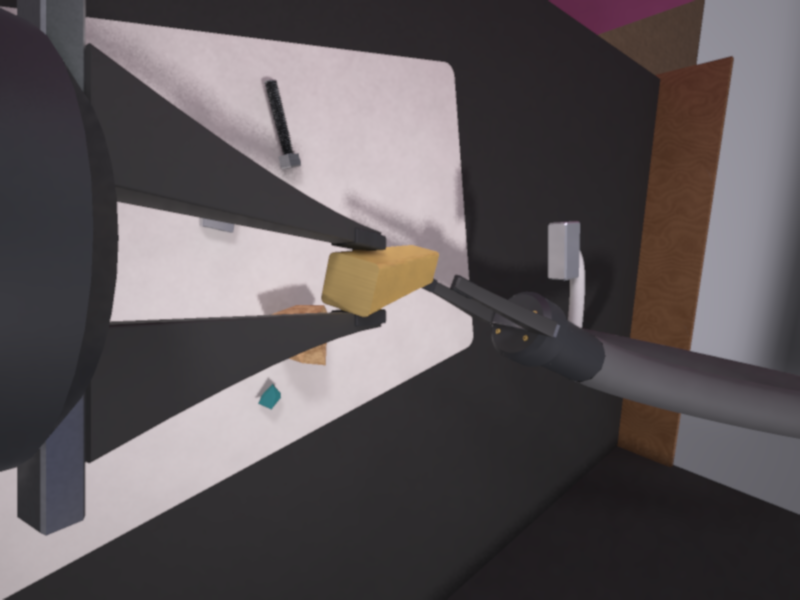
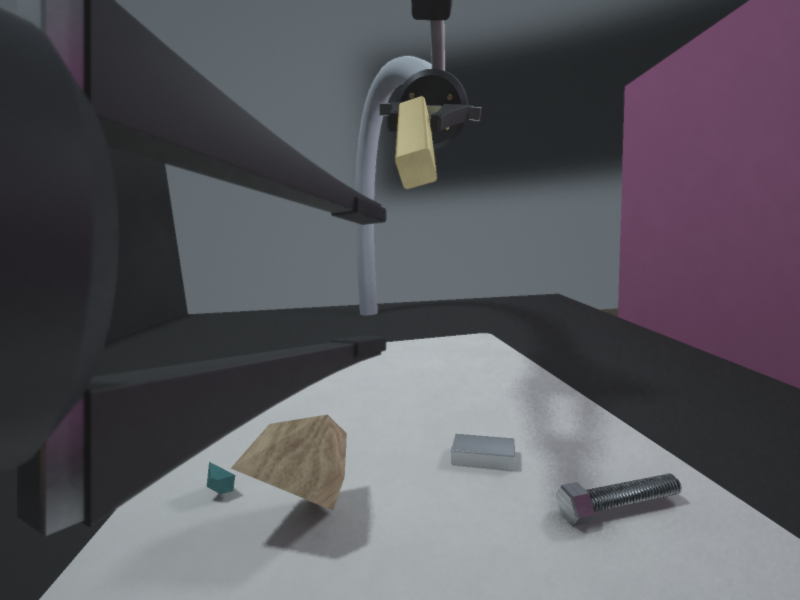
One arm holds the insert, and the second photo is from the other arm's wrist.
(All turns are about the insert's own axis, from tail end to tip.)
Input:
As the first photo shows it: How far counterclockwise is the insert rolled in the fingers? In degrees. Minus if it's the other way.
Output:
-16.8
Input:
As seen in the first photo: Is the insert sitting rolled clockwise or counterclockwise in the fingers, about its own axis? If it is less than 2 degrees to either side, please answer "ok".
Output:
Clockwise
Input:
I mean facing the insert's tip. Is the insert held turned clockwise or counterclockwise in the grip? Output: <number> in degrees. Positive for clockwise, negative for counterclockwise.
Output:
-16.8
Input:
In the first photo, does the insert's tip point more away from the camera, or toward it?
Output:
Away
